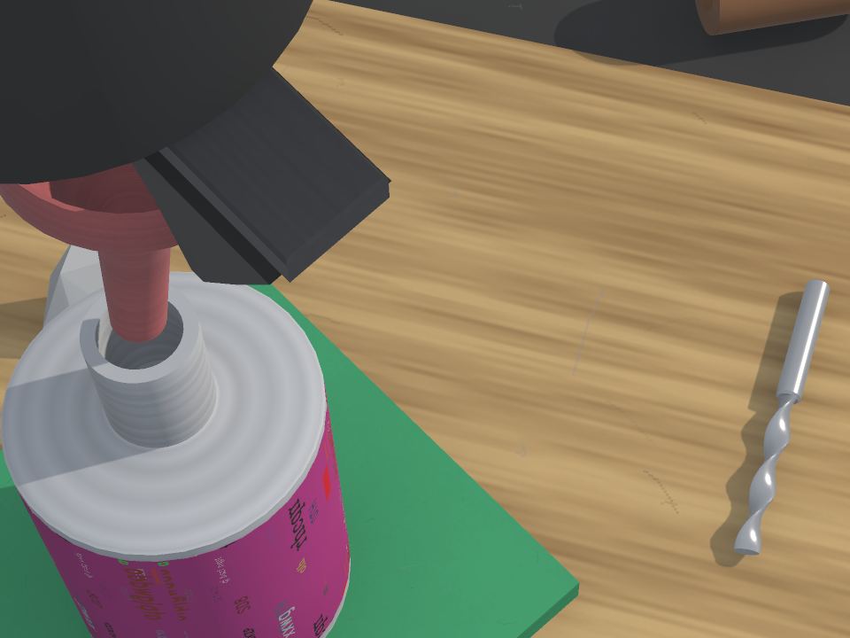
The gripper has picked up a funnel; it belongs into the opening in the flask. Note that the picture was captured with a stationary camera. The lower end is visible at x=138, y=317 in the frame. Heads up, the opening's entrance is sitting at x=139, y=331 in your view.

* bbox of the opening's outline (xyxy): [95, 294, 183, 369]
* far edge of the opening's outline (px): x=128, y=297
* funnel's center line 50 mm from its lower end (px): x=129, y=170
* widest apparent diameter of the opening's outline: 90 px
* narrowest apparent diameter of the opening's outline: 73 px
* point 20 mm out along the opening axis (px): x=120, y=272
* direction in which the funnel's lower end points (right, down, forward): [-0.12, 0.47, 0.87]
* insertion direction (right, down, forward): [0.03, 0.54, 0.84]
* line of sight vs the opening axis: 34°
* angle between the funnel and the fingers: 10°
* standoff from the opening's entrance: 5.2 mm
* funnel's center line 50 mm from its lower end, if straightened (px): x=85, y=151

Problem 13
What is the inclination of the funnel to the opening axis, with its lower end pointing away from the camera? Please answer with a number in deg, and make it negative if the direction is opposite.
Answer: +7

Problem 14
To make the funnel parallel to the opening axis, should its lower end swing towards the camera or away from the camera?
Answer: towards

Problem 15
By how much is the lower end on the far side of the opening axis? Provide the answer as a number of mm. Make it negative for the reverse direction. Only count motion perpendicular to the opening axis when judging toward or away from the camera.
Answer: -0.3

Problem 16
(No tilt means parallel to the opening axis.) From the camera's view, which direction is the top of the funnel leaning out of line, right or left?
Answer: Right

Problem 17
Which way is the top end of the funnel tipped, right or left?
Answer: It's tipped right.
